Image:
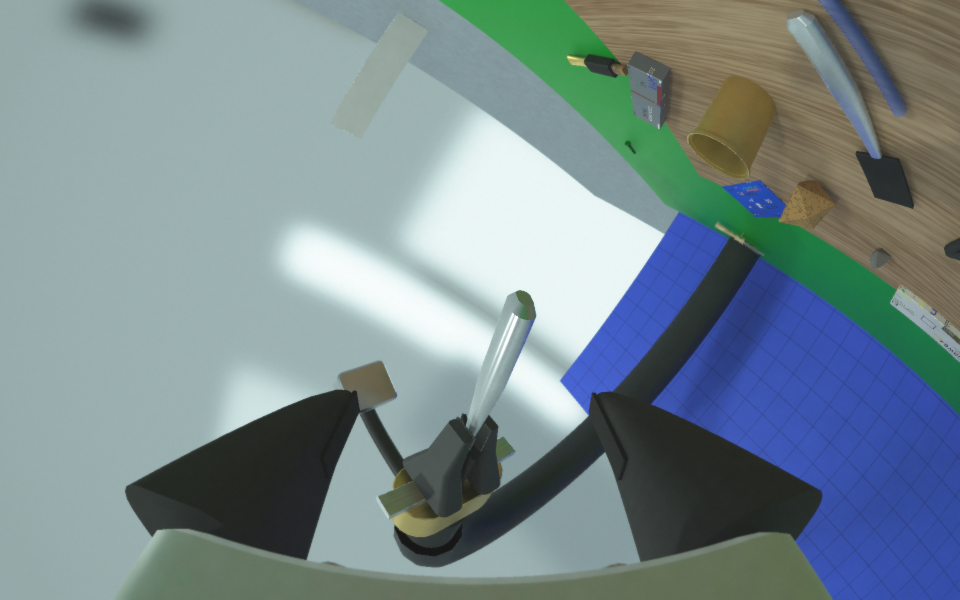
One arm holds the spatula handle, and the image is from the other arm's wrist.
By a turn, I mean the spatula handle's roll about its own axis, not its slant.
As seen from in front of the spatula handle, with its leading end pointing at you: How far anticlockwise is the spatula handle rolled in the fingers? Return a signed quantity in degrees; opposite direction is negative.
-26.9
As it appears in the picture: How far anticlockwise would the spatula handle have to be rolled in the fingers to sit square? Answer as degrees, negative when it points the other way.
26.9
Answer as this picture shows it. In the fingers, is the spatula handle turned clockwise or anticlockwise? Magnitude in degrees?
Clockwise, 26.9°
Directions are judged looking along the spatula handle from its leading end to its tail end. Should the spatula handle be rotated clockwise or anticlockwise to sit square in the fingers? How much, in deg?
Anticlockwise, 26.9°
